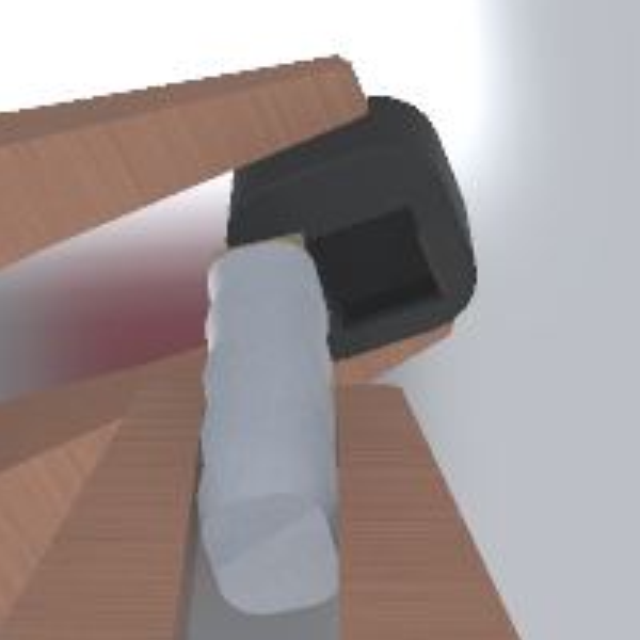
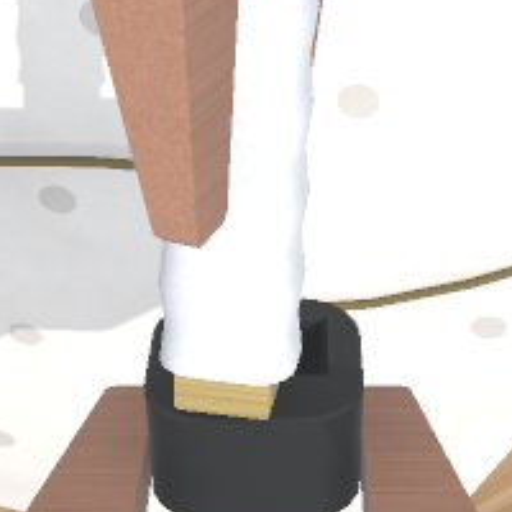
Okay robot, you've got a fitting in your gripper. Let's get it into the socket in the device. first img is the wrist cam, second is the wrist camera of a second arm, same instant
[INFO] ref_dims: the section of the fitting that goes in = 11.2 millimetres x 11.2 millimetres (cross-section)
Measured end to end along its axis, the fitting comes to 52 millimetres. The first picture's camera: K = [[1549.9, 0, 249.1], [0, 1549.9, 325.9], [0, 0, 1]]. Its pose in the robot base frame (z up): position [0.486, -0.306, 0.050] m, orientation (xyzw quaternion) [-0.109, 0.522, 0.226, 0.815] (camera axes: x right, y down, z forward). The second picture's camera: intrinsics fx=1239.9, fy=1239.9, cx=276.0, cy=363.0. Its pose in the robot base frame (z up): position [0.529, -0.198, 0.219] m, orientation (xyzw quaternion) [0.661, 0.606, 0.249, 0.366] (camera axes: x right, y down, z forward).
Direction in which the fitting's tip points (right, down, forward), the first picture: [0.00, -0.55, 0.84]
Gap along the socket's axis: 2 mm
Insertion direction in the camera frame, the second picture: [0.01, 0.82, 0.57]
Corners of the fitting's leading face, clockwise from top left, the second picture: (197, 360), (281, 370), (266, 420), (177, 409)
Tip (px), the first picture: (268, 277)
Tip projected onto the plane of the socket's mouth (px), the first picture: (268, 270)
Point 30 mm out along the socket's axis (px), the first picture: (383, 405)
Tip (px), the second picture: (230, 389)
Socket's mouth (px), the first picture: (375, 270)
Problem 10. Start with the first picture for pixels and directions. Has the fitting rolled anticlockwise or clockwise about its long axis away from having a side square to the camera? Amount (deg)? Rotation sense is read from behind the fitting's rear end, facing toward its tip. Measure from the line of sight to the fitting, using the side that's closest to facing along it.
13.3° anticlockwise
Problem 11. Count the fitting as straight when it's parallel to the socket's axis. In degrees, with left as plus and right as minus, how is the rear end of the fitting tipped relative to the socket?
-2.2°
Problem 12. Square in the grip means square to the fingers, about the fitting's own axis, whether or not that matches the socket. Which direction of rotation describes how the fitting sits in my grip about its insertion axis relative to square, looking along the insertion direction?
Counterclockwise
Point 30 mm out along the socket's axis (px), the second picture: (270, 128)
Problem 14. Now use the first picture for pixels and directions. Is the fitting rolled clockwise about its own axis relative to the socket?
Yes
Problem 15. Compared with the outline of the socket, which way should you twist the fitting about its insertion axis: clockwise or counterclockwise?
Twist it counterclockwise.
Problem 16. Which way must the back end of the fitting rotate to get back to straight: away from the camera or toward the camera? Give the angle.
Toward the camera, 1.7°
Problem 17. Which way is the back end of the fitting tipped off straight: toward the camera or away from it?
The back end is tipped away from the camera.
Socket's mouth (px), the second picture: (273, 343)
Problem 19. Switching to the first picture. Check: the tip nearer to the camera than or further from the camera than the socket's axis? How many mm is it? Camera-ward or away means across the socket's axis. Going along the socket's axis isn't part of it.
0 mm
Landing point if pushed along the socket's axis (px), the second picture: (231, 401)
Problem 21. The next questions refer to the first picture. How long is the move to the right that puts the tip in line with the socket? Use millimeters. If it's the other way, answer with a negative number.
13
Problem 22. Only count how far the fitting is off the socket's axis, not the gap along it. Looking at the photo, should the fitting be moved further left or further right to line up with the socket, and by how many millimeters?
Further right, 13 mm
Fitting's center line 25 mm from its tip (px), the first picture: (270, 394)
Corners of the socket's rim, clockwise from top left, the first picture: (310, 245), (406, 211), (440, 294), (347, 326)
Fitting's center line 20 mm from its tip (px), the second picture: (233, 241)
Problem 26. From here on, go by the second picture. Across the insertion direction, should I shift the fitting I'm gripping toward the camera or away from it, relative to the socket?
I should shift it away from the camera.
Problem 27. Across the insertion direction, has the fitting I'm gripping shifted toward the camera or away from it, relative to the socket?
It has shifted toward the camera.
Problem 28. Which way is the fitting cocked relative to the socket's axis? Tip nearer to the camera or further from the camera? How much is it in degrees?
1.3° nearer
